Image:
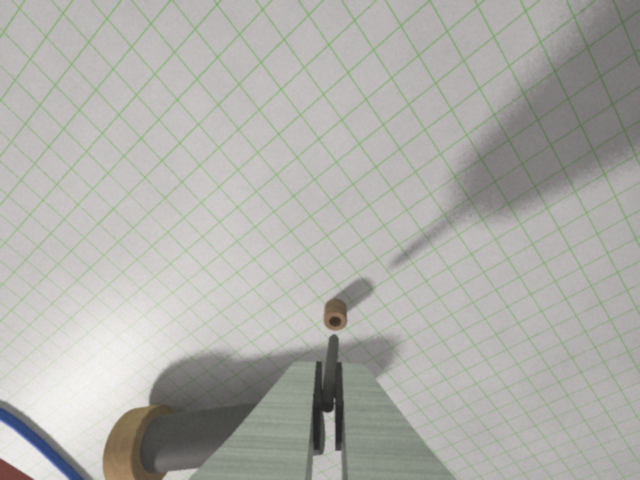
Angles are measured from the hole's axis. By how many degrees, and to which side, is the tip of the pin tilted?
3° to the right

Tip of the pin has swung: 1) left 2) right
2

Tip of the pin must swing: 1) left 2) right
1
